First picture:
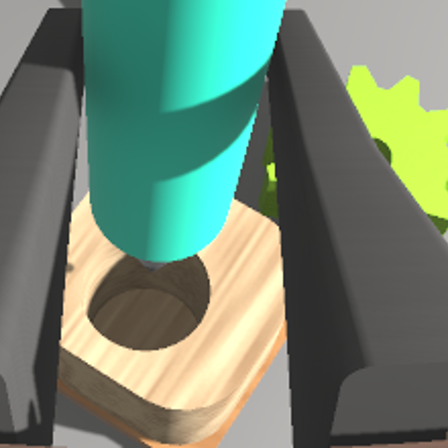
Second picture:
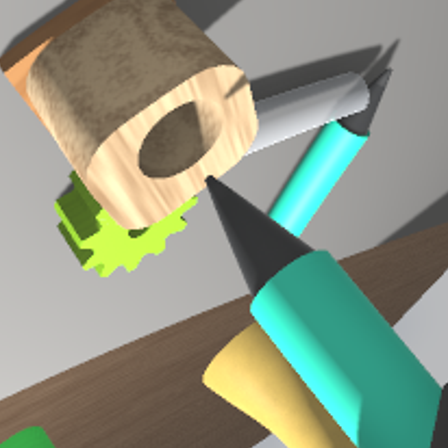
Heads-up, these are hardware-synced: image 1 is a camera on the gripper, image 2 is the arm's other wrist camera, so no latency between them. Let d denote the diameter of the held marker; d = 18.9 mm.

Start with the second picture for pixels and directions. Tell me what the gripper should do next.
It's lined up and straight, so push it straight in.
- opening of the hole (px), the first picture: (145, 289)
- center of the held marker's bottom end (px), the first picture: (152, 265)
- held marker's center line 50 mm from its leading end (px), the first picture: (167, 131)
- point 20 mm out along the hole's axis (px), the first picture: (146, 249)
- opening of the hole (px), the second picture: (181, 140)
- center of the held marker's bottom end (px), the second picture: (208, 178)
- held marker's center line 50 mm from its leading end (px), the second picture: (355, 363)
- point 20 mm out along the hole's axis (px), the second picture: (232, 200)
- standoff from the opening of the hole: 11.8 mm
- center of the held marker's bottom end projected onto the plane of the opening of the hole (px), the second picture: (179, 144)
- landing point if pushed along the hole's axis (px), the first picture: (151, 288)
